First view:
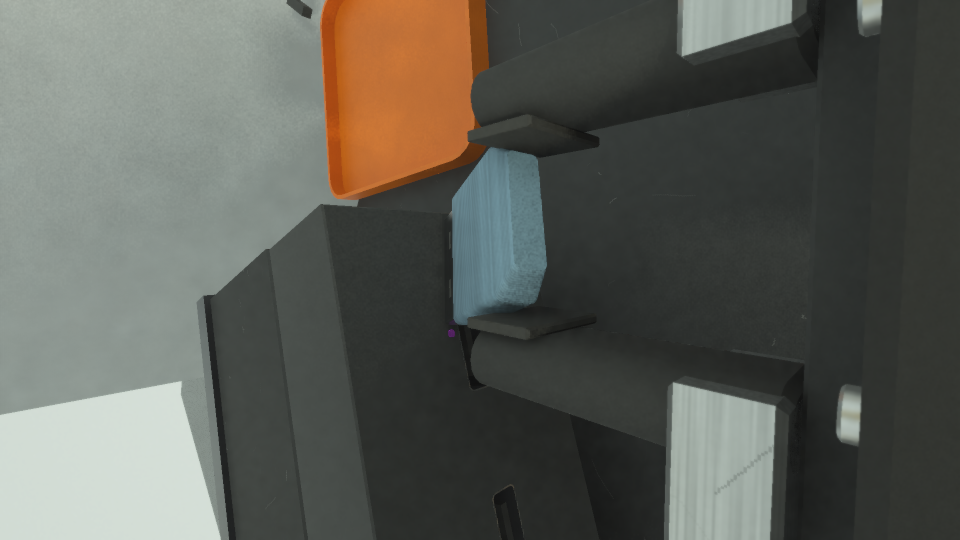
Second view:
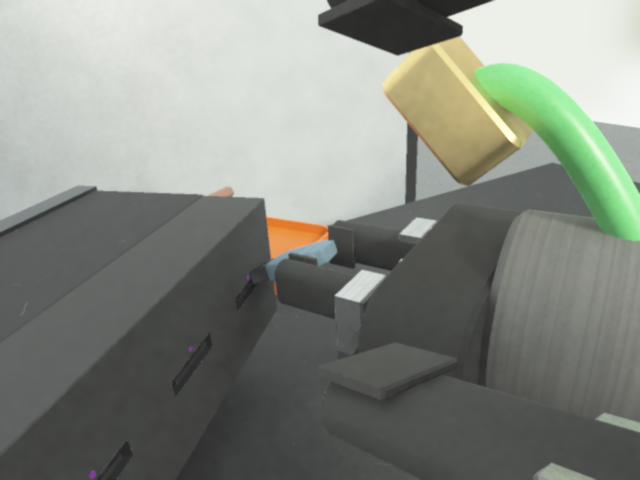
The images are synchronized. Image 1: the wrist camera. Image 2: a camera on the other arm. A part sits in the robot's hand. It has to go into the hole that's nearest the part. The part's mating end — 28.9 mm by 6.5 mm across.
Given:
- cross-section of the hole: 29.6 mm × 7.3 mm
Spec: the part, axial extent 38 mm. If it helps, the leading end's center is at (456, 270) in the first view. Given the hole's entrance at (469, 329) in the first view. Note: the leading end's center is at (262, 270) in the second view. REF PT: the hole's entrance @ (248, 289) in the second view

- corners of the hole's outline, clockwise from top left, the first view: (447, 275), (468, 274), (491, 384), (471, 390)
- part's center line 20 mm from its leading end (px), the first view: (487, 242)
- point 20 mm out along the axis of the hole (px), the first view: (527, 316)
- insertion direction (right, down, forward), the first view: [-0.66, 0.26, 0.71]
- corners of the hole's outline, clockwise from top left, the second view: (258, 267), (260, 280), (237, 312), (235, 299)
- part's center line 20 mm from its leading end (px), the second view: (297, 260)
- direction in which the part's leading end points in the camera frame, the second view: [-0.91, 0.27, 0.30]
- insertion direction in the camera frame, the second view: [-0.97, -0.06, 0.25]
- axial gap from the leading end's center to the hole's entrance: 1.4 mm
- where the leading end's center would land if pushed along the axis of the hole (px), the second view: (259, 270)
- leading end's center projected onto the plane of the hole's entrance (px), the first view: (452, 271)
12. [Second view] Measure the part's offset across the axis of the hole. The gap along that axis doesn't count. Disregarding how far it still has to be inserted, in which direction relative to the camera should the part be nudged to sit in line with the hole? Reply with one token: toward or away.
toward
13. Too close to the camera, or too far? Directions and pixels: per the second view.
Too far.
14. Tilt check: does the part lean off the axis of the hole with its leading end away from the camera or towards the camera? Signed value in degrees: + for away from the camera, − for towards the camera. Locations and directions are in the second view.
+6
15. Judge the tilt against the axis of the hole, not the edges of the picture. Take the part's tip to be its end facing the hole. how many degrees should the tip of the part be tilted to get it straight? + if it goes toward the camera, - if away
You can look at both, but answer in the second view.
+6°
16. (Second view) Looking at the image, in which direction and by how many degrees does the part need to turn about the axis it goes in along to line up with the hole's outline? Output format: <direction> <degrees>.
counterclockwise 14
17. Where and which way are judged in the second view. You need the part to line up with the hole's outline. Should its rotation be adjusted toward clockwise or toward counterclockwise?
It should be adjusted toward counterclockwise.
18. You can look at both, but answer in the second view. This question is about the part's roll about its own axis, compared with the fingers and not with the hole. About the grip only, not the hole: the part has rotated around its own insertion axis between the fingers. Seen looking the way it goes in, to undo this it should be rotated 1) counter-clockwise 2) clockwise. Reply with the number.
1
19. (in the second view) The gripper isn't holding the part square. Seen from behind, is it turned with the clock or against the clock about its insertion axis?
It's turned with the clock.
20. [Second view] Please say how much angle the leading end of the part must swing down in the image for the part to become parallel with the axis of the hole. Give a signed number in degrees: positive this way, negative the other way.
-19
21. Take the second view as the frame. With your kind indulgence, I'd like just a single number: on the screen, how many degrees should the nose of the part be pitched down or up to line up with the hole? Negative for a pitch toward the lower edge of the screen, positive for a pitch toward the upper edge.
+19°
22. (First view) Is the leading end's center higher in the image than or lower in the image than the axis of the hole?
higher
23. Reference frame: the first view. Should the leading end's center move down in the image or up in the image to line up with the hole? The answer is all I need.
down
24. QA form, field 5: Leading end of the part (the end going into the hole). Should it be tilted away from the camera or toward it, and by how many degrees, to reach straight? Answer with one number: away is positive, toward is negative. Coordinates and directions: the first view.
-18°
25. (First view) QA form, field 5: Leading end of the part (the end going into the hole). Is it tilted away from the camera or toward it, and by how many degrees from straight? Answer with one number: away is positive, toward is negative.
18°
